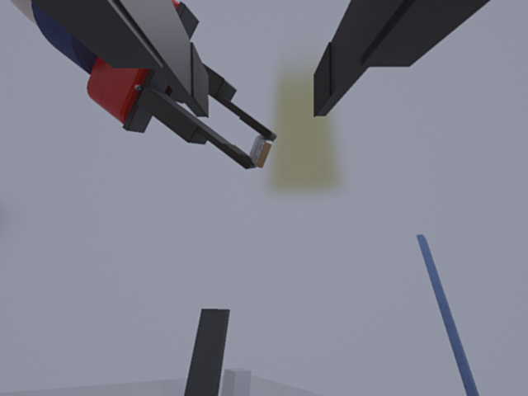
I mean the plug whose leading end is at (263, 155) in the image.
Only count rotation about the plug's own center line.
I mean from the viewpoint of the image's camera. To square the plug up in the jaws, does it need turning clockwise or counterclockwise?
clockwise
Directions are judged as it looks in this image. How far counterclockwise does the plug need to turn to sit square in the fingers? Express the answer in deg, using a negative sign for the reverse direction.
-13
